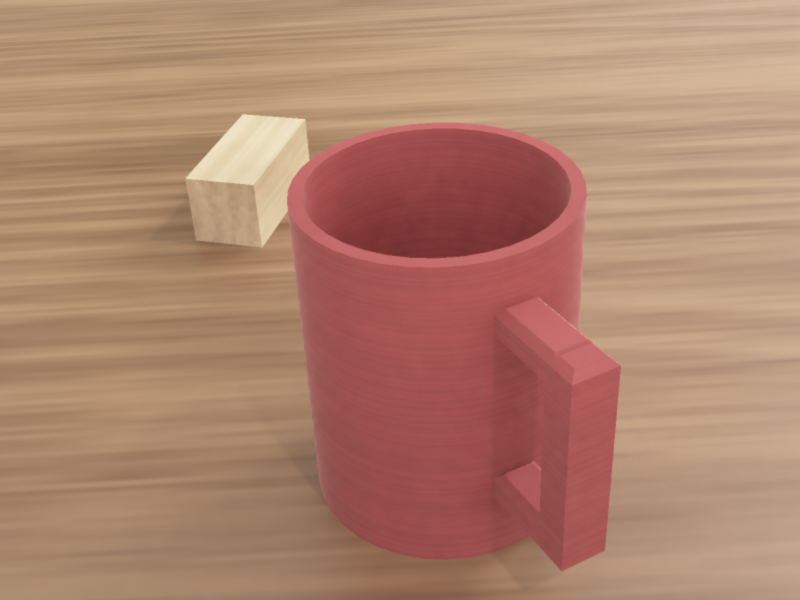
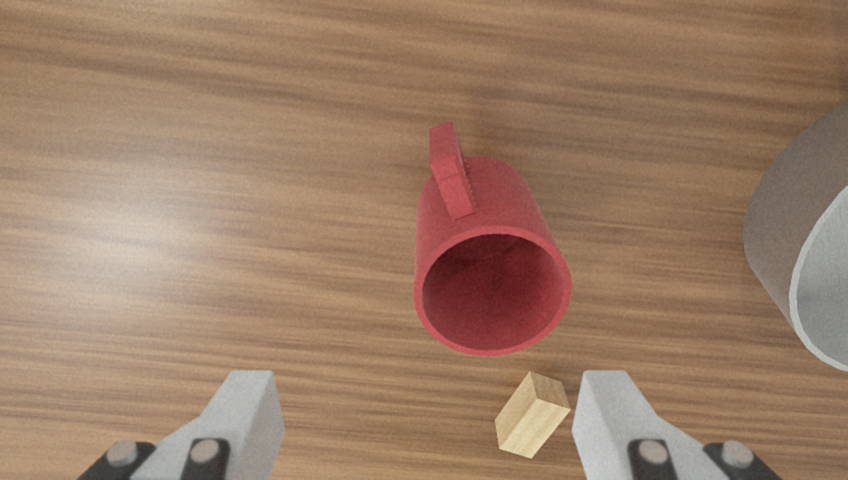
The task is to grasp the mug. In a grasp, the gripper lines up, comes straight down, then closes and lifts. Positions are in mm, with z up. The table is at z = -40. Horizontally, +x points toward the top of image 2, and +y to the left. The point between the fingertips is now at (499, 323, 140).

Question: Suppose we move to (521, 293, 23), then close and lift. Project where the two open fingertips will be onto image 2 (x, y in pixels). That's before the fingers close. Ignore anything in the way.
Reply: (415, 154) and (579, 153)

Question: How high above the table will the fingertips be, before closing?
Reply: 63 mm

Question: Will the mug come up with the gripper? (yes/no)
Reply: yes
